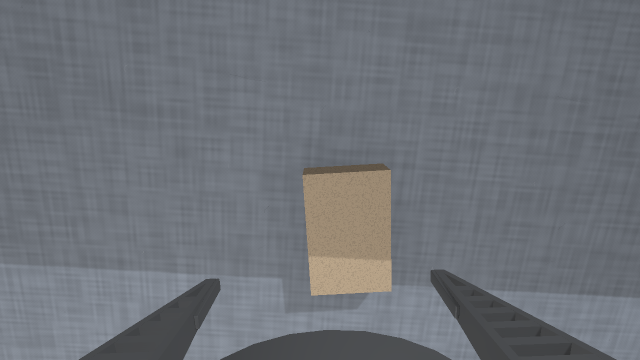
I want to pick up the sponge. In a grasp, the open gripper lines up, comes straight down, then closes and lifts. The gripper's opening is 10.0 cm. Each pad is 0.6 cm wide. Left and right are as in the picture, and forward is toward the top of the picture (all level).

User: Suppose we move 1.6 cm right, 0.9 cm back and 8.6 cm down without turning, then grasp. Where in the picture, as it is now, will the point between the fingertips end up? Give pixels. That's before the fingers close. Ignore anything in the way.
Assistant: (344, 228)

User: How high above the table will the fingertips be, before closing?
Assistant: 0.6 cm

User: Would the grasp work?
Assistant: Yes
